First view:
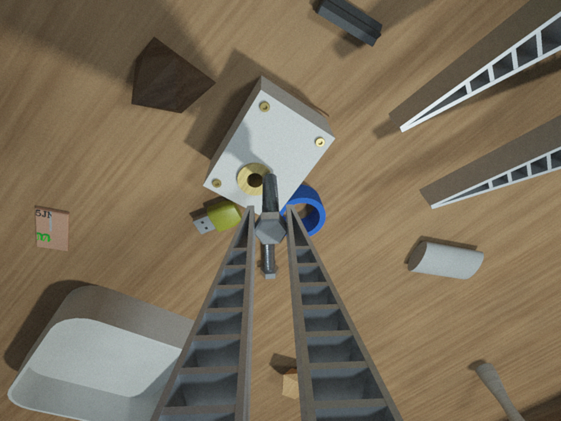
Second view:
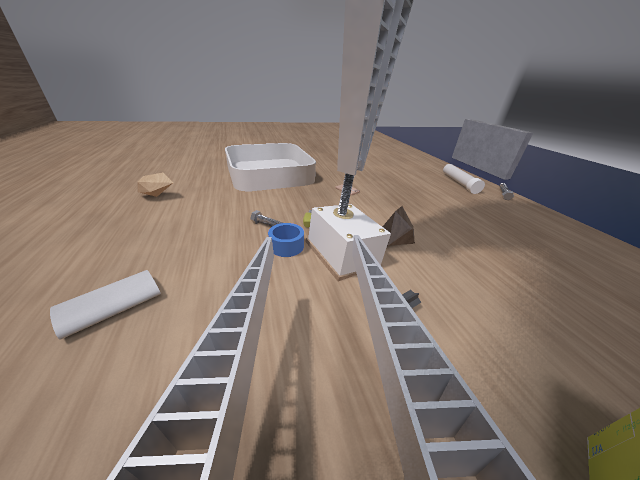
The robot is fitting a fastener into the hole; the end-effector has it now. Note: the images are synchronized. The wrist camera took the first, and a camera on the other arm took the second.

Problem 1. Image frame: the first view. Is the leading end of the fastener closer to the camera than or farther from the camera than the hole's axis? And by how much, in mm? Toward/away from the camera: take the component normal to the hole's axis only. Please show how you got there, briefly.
The first view: tip at (270, 179), hole at (254, 180)
The second view: tip at (341, 213), hole at (343, 212)
Let g be the gap along the axis, d the offset away from the first view's camera, and s the offset to the right in the first view
s ≈ 8.0 mm
In the first view it looks -0.9 mm out along the axis: 0.46 g + 0.89 d - 0.04 s = -0.9
In the second view it looks -1.5 mm out along the axis: 0.91 g + 0.15 d - 0.38 s = -1.5
Solving: g = 2.0 mm, d = -1.7 mm
Final answer: 1.7 mm closer

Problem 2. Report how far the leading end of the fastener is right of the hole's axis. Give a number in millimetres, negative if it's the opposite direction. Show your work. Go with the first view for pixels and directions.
Tip at (270, 179), hole at (254, 180)
Gap along the axis ≈ 2.0 mm
Pushed straight in, it lands at (270, 177)
Its miss has a component of 15.2 px right
Scale that way ≈ 1.91 px/mm
Offset = 15.2 / 1.91 = 8.0 mm
Final answer: 8.0
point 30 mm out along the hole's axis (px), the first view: (253, 210)
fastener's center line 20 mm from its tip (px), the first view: (270, 198)
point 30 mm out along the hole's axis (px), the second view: (350, 179)
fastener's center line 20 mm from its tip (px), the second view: (346, 191)
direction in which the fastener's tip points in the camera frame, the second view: [-0.14, 0.85, 0.52]
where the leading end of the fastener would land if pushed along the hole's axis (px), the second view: (341, 215)

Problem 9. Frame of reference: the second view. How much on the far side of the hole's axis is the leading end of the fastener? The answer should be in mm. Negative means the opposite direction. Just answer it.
-8.0

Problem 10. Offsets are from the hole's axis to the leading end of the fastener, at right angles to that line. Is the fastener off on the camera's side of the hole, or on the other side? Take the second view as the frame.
the camera's side
